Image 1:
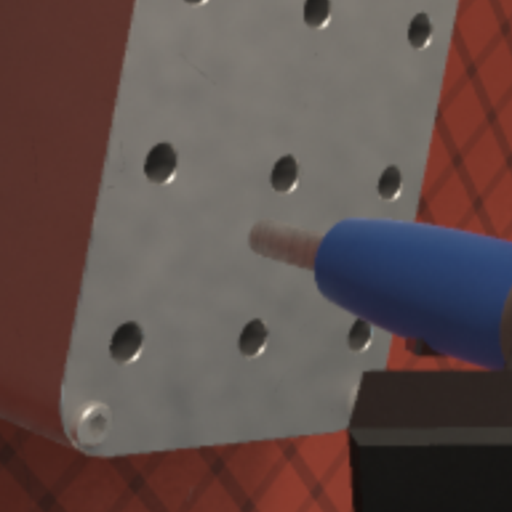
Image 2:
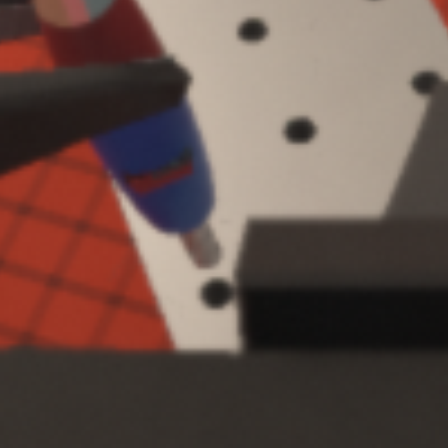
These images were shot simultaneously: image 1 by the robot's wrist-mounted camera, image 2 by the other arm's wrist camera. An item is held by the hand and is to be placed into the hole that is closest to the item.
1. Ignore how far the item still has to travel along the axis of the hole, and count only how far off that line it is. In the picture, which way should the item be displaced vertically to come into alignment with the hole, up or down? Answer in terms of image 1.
Up

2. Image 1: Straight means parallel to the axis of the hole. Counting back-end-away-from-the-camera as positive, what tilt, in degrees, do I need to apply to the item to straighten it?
5.6 degrees

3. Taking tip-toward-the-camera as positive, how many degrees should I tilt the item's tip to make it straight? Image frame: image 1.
5.6 degrees

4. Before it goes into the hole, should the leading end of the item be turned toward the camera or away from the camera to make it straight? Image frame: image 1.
toward
